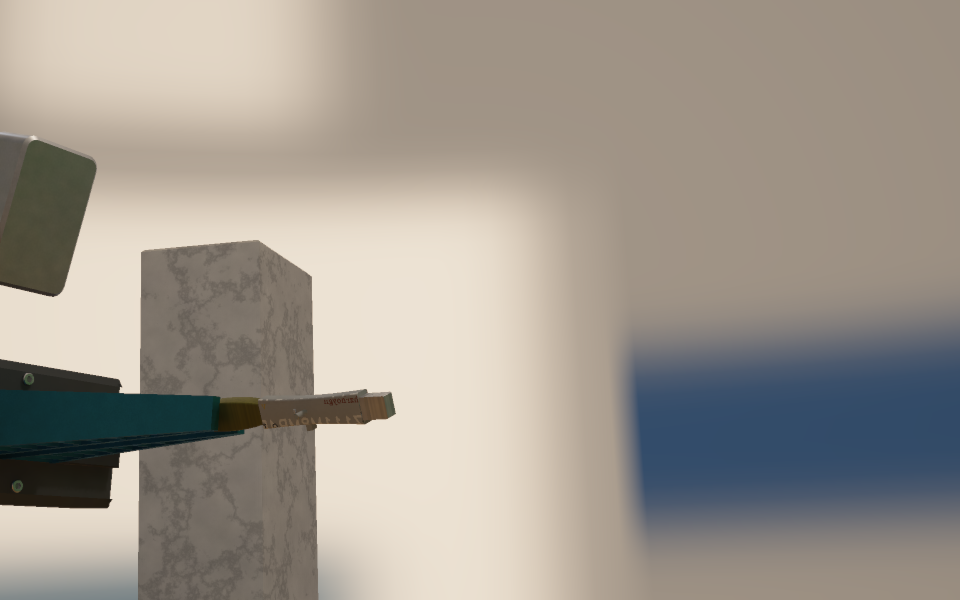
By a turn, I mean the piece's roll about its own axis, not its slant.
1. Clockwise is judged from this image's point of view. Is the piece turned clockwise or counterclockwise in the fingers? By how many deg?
counterclockwise, 24 degrees
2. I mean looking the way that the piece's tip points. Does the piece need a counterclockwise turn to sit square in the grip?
yes
